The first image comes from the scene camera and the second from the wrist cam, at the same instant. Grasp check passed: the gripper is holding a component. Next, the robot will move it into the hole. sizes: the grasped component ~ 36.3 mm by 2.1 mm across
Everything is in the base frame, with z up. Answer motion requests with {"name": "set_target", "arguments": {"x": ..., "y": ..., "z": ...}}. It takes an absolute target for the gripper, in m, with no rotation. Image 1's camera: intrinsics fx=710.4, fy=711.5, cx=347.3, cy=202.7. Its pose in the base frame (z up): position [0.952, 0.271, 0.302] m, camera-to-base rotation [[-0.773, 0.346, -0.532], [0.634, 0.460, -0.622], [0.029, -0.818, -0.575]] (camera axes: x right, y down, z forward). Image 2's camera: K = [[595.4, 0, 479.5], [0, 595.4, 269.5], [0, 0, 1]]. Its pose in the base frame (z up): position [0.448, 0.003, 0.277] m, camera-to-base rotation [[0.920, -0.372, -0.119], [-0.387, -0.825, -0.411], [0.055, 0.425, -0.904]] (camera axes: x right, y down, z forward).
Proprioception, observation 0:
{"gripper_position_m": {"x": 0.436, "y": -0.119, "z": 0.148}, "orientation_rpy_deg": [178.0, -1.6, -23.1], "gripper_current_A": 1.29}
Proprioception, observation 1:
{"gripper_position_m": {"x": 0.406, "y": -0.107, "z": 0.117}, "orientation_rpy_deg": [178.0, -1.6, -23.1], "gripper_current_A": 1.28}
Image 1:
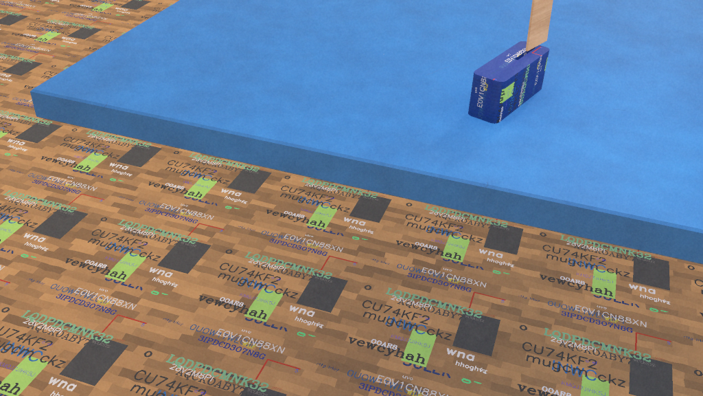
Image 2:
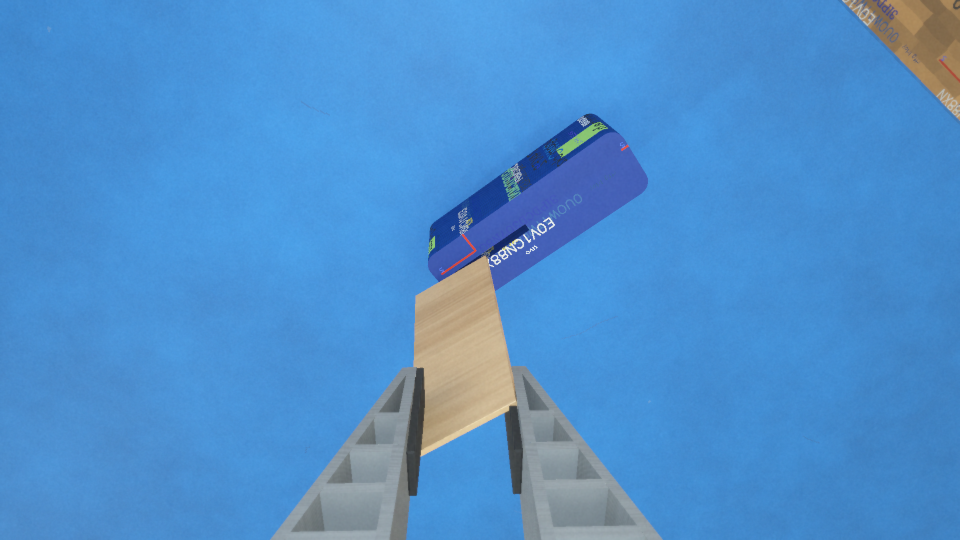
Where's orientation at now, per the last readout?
[178.0, -1.6, -23.1]

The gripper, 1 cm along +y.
{"name": "set_target", "arguments": {"x": 0.406, "y": -0.097, "z": 0.117}}

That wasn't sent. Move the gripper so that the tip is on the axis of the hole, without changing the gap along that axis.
{"name": "set_target", "arguments": {"x": 0.427, "y": -0.103, "z": 0.117}}

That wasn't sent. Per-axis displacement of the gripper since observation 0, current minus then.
{"x": -0.030, "y": 0.012, "z": -0.031}
